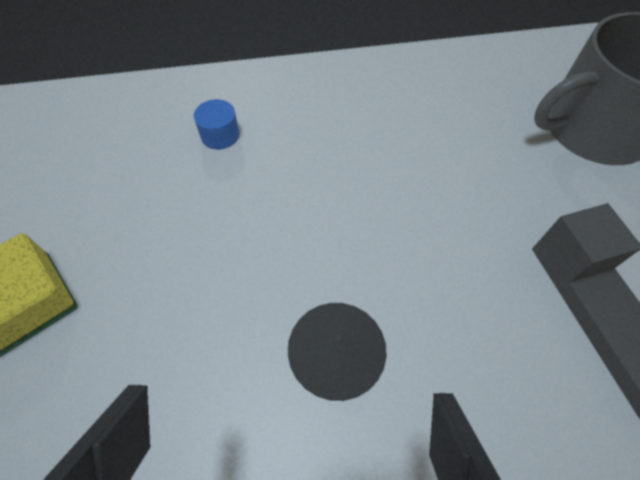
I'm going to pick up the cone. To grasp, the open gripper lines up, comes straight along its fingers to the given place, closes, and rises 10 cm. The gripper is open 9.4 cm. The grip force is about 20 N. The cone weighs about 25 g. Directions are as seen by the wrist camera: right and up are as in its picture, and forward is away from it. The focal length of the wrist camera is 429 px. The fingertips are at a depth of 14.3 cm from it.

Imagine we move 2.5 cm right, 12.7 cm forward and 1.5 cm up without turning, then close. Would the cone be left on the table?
Yes.

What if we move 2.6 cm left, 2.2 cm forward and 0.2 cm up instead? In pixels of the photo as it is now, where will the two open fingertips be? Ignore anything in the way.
(106, 387) and (348, 394)

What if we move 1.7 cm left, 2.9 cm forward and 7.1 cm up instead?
(136, 211) and (369, 216)
